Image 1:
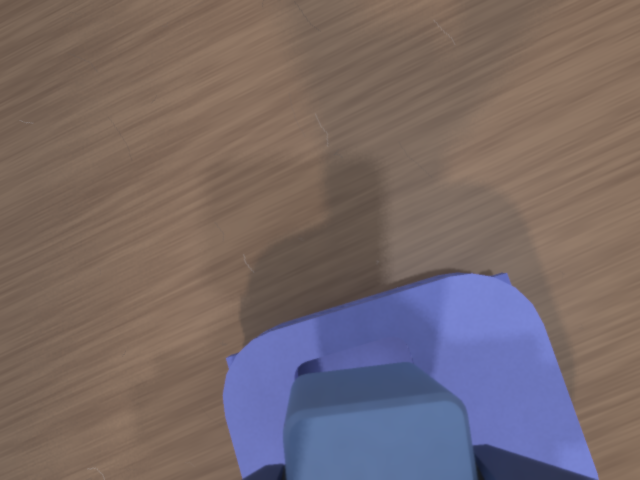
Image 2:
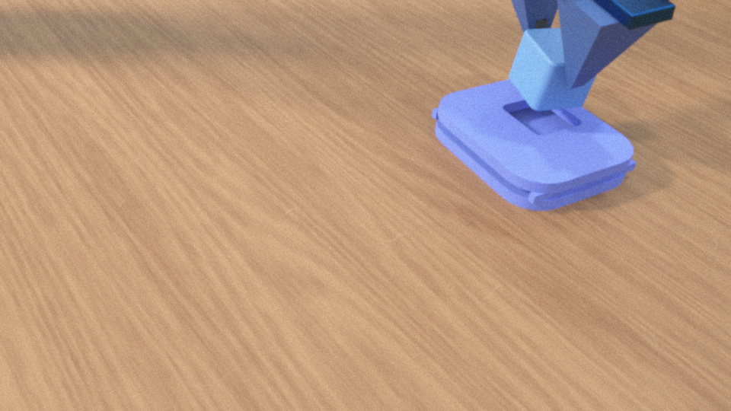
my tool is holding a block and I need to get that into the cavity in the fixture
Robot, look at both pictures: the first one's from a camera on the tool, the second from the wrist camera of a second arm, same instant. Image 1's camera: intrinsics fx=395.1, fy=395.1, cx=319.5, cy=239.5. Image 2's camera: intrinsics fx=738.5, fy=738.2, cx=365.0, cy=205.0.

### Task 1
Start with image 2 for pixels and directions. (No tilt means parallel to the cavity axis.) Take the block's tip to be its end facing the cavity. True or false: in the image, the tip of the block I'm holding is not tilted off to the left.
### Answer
False

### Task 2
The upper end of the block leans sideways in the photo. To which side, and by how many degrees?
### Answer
Right, 6°

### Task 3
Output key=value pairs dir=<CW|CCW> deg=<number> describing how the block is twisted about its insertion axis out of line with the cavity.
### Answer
dir=CW deg=11

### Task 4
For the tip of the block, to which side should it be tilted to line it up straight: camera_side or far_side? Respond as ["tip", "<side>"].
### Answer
["tip", "camera_side"]

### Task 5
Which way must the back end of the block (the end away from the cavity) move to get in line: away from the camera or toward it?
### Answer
Away from the camera

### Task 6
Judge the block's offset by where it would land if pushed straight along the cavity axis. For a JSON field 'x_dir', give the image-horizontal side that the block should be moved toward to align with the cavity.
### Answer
right
